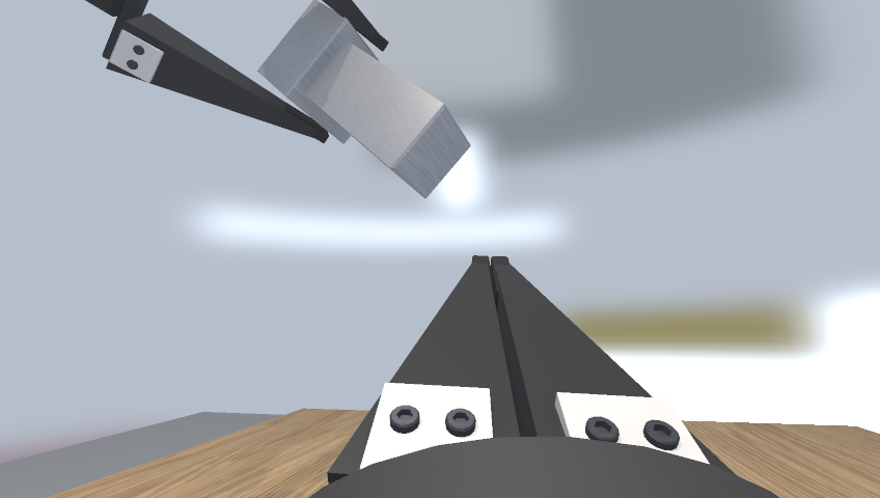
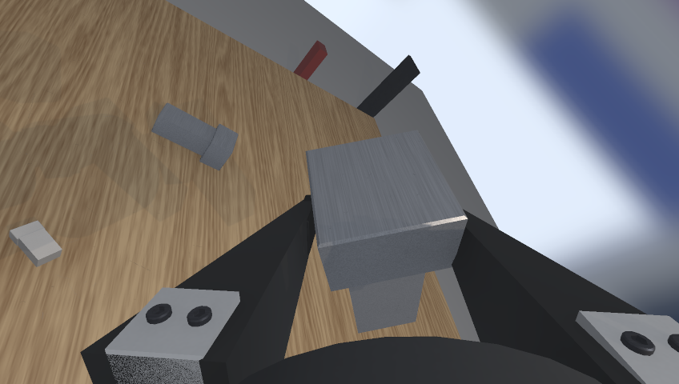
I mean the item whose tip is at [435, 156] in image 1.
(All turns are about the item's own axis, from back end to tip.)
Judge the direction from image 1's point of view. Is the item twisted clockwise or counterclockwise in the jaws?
clockwise
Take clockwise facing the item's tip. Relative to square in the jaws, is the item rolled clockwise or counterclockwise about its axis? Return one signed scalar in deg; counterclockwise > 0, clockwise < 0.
-13
